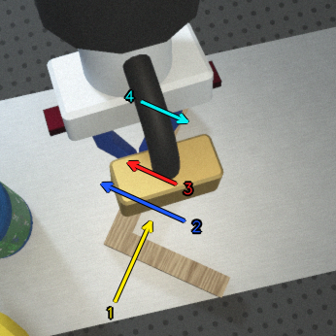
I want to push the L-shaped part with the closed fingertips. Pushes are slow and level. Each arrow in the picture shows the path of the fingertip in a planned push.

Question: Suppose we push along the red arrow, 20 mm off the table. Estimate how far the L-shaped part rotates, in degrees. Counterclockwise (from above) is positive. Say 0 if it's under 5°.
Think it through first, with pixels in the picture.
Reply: The push goes from (175, 183) to (129, 163).
In the picture, it goes mostly left.
The center of mass is at (158, 207).
The push's line passes above the center of mass.
Pushing left, above the center of mass, turns it counterclockwise.
Answer: 21
